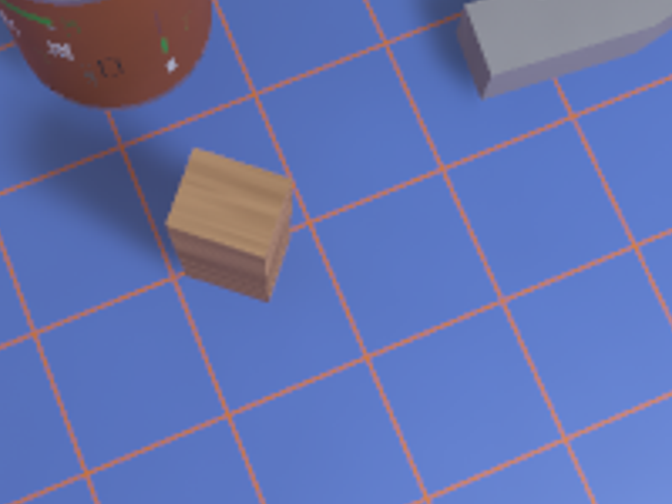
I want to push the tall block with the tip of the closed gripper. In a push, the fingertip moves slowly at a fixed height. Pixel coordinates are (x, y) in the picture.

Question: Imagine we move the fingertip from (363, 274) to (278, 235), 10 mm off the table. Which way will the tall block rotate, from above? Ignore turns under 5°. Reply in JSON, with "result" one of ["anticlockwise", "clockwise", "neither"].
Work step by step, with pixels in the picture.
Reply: In the picture, it goes mostly left.
The center of mass is at (234, 231). Projected to the push's height, it's at (237, 250).
The push's line passes above the center of mass.
Pushing left, above the center of mass, turns it counterclockwise.
Answer: {"result": "anticlockwise"}
